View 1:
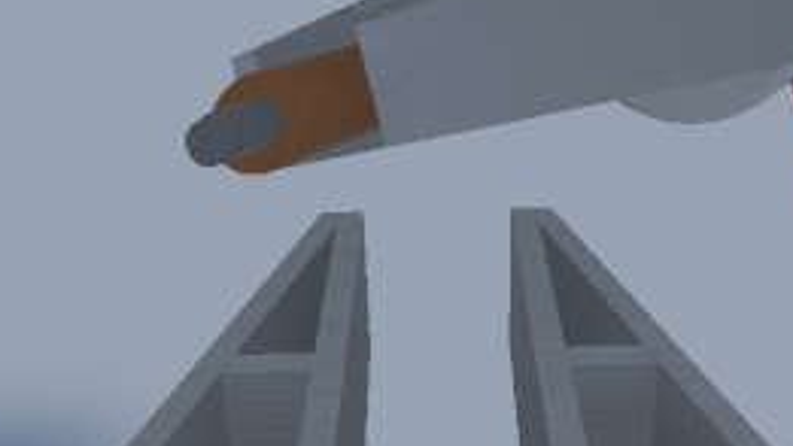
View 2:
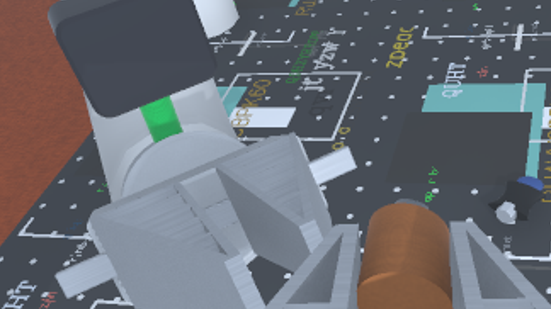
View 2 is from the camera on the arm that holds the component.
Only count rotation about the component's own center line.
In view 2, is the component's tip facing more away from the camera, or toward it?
Away

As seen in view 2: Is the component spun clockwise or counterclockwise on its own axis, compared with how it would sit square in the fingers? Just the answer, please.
Clockwise
